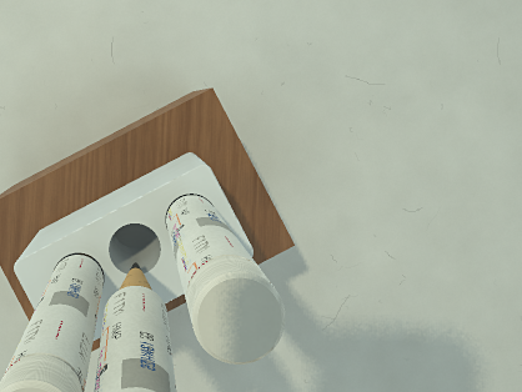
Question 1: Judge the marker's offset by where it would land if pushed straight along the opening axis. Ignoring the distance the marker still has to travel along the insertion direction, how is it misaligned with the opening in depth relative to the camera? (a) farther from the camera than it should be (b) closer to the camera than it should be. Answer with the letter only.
a
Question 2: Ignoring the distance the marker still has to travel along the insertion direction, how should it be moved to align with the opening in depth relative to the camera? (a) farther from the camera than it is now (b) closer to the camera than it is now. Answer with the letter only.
b
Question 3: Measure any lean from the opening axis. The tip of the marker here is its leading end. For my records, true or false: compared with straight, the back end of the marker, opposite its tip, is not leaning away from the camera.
False
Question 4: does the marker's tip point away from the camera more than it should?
no
